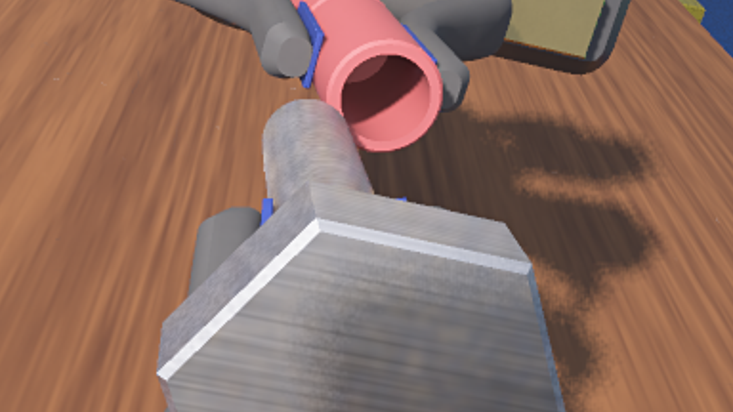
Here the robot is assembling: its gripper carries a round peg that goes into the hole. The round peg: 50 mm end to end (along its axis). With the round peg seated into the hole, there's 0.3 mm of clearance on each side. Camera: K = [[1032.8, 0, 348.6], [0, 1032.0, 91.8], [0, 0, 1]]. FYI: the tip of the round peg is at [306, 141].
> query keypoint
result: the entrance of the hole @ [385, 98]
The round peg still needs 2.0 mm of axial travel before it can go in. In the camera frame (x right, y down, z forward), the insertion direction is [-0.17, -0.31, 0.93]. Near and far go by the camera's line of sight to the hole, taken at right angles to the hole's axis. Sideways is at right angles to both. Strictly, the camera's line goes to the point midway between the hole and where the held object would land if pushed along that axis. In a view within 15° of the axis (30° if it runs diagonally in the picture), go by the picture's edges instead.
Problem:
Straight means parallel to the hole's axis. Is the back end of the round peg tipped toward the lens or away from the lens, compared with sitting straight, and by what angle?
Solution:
Toward the lens, 4°
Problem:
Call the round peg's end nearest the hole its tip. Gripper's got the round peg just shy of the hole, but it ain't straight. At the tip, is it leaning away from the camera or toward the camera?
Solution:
Away
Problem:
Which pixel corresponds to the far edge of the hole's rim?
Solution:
[404, 136]
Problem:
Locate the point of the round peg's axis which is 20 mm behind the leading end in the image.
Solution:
[324, 214]
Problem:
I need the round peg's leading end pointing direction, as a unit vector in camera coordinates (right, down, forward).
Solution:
[-0.12, -0.26, 0.96]
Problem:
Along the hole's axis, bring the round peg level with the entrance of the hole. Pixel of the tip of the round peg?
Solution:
[303, 134]
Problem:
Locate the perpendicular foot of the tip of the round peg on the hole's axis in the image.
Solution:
[389, 104]
